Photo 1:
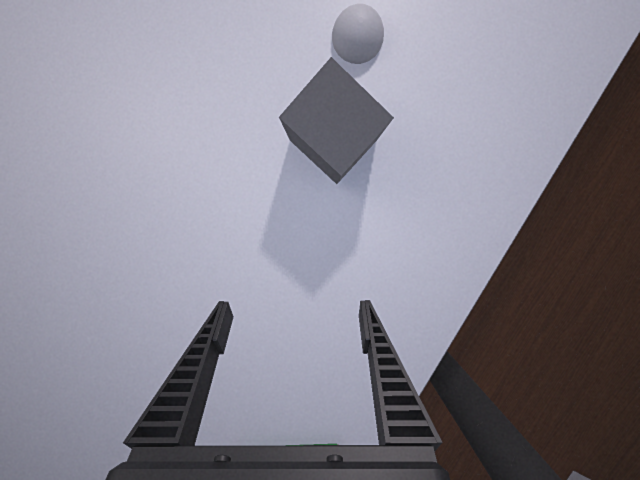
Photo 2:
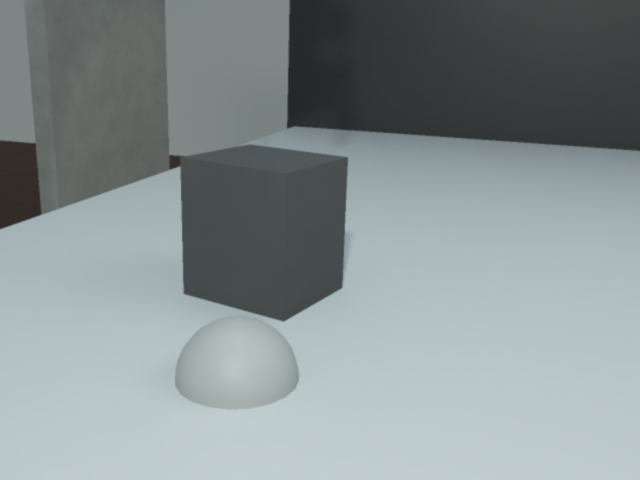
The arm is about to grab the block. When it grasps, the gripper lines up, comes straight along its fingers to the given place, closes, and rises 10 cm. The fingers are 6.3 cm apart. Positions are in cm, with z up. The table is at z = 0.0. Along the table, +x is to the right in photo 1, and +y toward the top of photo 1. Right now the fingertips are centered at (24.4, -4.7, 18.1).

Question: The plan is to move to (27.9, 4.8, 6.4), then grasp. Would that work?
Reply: No.
